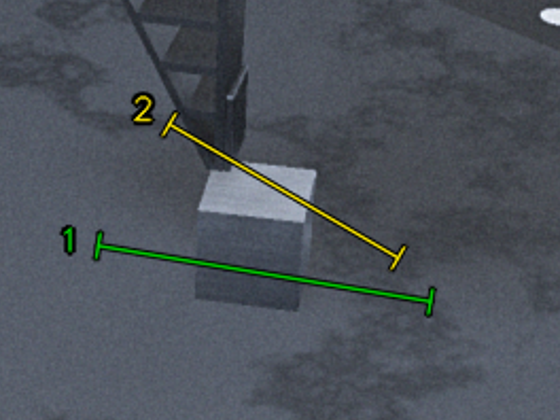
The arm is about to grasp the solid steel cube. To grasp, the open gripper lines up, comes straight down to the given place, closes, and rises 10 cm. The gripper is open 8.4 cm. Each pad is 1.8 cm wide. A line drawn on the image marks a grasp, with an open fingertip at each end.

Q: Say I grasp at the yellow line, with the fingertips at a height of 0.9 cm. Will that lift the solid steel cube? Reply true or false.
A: false
